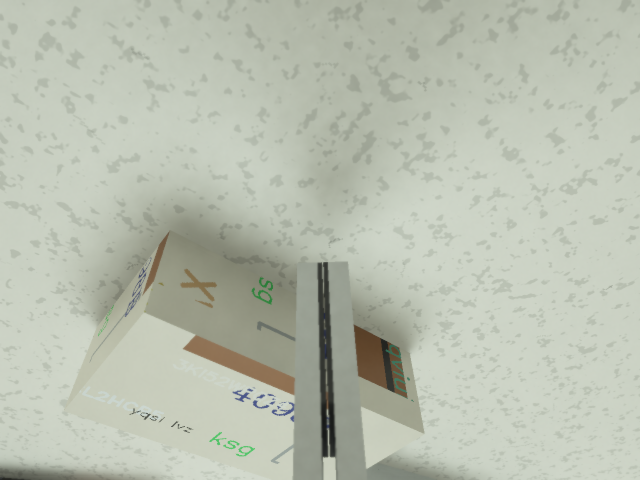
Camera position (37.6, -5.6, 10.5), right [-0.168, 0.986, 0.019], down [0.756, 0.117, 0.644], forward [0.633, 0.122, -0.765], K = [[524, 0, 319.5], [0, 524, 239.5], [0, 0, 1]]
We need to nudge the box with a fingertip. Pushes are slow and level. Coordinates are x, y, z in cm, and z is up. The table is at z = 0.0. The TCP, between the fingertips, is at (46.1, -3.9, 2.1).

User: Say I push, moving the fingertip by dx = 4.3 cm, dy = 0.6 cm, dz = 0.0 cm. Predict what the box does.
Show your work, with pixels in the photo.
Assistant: The push goes from (323, 291) to (319, 399).
In the photo, it goes mostly down.
The center of mass is at (254, 379). Projected to the push's height, it's at (253, 399).
The push's line passes right of the center of mass.
Pushing down, right of the center of mass, turns it clockwise.
Answer: It slides, and turns clockwise by about 25° (seen from above).

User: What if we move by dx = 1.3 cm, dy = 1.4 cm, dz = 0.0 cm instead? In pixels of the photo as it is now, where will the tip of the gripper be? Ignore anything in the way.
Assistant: (368, 334)

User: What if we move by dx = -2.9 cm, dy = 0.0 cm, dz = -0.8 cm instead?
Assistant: (346, 166)

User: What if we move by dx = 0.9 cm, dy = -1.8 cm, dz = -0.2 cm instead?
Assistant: (241, 302)

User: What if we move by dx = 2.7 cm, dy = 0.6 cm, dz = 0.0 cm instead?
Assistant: (327, 365)
